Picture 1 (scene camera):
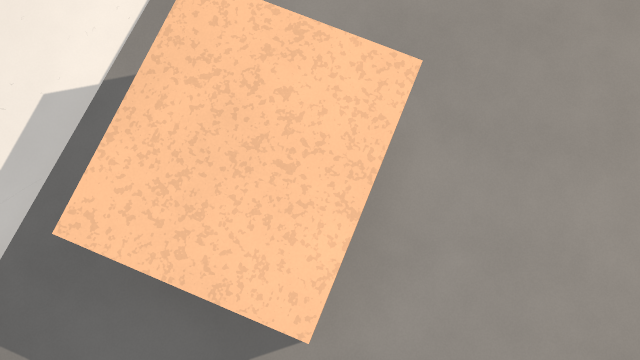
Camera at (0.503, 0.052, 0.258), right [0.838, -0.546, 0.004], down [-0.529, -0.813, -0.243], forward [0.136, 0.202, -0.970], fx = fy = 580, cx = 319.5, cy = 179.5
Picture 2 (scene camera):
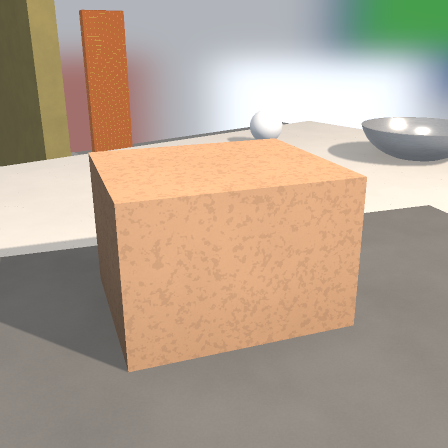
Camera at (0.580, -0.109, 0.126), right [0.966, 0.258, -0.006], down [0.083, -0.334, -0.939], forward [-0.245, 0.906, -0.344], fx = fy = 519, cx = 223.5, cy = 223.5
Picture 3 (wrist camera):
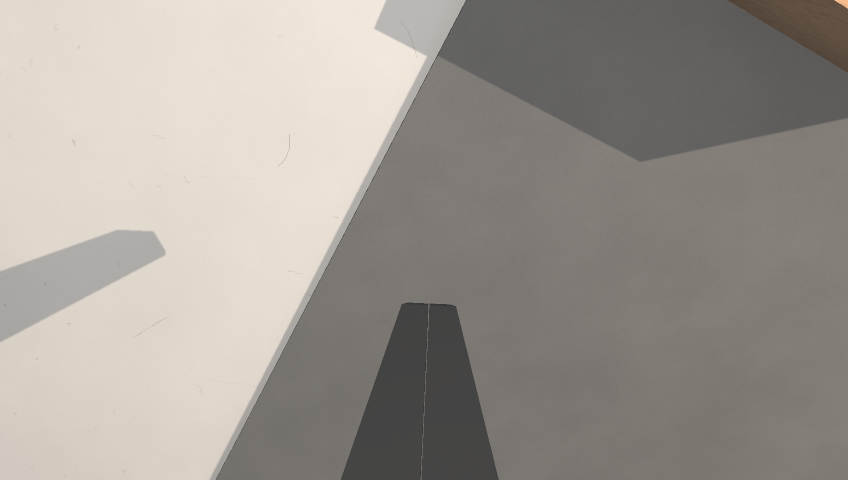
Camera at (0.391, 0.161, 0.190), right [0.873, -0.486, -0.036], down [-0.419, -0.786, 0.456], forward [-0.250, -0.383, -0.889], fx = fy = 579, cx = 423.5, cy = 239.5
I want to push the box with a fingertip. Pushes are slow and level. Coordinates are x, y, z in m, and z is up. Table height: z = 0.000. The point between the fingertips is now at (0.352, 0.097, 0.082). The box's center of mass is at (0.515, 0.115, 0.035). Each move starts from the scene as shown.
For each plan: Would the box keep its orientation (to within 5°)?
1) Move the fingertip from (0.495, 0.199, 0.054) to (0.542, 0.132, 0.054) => No
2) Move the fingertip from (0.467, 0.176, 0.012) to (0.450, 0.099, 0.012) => No
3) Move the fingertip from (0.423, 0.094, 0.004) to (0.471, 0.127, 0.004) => No
